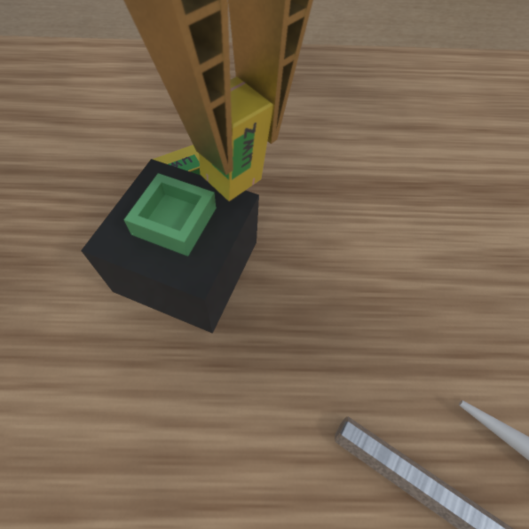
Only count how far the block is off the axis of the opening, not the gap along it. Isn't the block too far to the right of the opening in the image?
Yes
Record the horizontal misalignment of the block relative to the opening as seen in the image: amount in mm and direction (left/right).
20.7 mm right
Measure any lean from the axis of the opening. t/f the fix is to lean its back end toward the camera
false
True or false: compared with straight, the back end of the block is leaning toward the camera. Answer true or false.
true
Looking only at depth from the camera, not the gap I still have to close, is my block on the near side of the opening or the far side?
It's on the far side.
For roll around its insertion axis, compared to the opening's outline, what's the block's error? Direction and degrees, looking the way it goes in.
Clockwise 24°
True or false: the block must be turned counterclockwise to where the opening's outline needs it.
True
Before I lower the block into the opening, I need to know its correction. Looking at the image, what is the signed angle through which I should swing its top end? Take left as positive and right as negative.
4°
